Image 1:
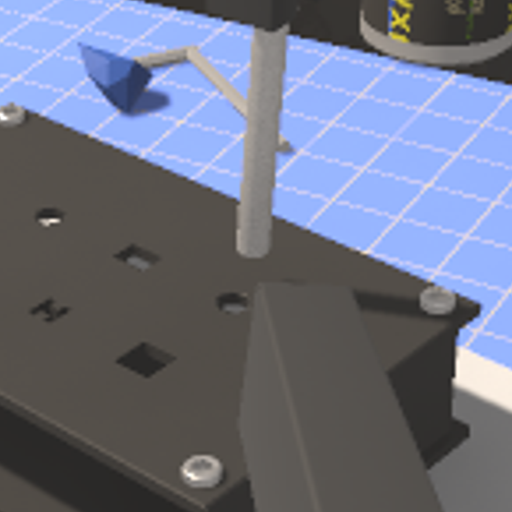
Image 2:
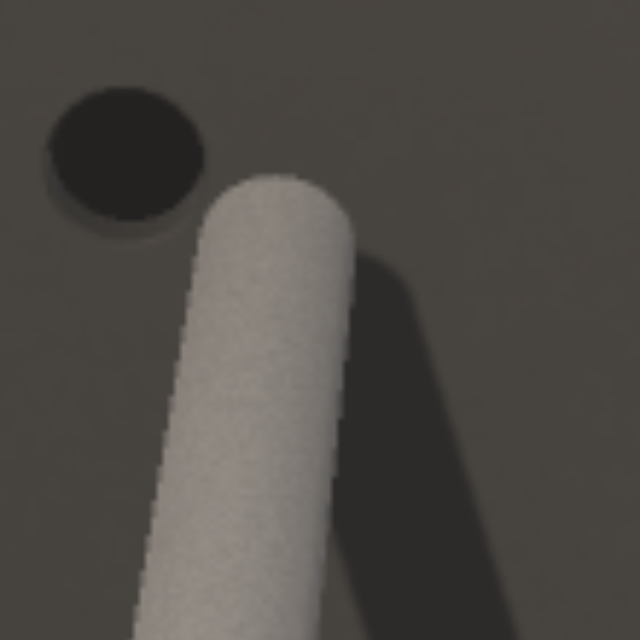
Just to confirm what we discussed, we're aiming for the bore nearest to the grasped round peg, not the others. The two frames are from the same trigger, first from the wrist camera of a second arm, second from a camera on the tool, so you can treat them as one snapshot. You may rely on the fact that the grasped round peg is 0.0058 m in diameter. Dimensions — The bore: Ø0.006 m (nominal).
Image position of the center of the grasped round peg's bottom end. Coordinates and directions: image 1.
(252, 249)
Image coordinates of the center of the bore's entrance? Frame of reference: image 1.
(233, 302)
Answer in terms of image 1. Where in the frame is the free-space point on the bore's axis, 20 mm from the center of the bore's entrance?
(233, 204)
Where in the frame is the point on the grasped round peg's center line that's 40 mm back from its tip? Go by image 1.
(268, 54)
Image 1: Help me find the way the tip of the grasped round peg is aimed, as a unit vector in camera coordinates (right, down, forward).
[-0.01, 0.75, 0.66]
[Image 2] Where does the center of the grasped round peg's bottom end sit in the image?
(277, 244)
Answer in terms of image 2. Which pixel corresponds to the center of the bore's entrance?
(126, 167)
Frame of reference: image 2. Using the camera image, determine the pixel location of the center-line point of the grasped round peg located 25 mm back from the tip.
(235, 563)
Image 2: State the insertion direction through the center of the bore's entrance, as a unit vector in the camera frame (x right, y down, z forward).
[-0.05, -0.46, 0.89]
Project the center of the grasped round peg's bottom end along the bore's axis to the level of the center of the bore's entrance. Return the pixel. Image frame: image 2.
(277, 177)
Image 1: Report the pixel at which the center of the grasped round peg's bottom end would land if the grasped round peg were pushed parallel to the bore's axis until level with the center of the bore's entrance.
(252, 287)
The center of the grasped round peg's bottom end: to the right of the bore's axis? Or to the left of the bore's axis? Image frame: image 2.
Right
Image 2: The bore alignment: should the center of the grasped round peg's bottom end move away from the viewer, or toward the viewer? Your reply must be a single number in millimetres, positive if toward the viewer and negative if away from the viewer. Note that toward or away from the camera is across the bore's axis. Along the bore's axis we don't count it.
0.1
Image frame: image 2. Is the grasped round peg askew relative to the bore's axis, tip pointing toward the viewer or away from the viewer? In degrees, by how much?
Toward, 6°
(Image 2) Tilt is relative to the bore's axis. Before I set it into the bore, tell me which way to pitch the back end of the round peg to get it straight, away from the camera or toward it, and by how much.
Toward the camera by 6°
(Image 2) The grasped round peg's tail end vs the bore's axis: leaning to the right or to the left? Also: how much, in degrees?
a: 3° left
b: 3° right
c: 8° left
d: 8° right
a
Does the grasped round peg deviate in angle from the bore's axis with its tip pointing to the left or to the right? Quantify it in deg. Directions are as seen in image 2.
Right, 3°
